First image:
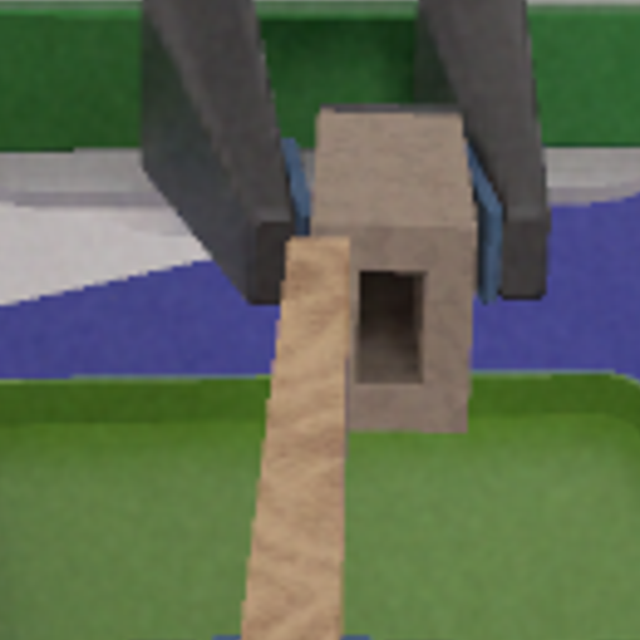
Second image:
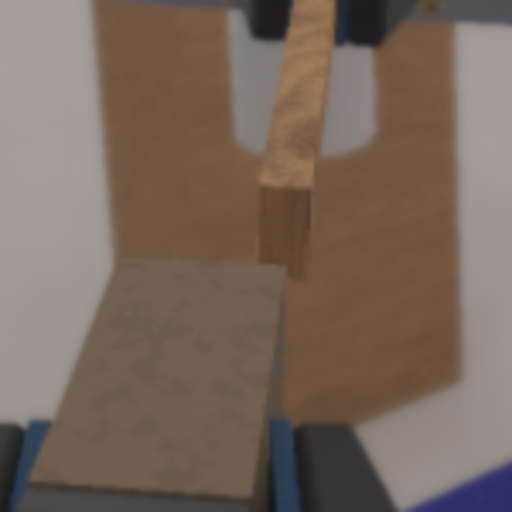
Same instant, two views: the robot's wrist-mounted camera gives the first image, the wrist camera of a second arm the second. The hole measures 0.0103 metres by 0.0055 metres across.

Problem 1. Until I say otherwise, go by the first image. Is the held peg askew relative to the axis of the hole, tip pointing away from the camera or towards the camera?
away
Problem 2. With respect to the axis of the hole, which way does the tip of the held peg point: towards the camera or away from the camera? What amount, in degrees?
3.9 degrees away
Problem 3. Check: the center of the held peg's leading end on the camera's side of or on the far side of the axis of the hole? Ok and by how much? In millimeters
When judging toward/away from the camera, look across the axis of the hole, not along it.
7 mm to the camera's side
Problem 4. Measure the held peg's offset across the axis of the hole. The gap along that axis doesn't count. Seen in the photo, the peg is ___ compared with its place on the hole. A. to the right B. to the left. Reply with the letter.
B
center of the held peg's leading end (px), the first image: (319, 296)
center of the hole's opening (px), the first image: (390, 329)
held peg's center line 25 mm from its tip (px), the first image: (310, 414)
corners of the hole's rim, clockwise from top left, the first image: (359, 272), (424, 274), (419, 386), (355, 384)
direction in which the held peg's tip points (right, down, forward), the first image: [-0.02, -0.18, 0.98]
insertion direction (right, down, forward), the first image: [-0.02, -0.25, 0.97]
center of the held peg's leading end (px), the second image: (283, 233)
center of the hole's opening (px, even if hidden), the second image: (201, 361)
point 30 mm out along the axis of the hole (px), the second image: (236, 213)
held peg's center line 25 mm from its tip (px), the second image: (300, 117)
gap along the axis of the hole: 11 mm
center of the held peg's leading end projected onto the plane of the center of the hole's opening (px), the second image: (274, 288)
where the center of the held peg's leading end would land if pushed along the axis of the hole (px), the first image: (321, 247)
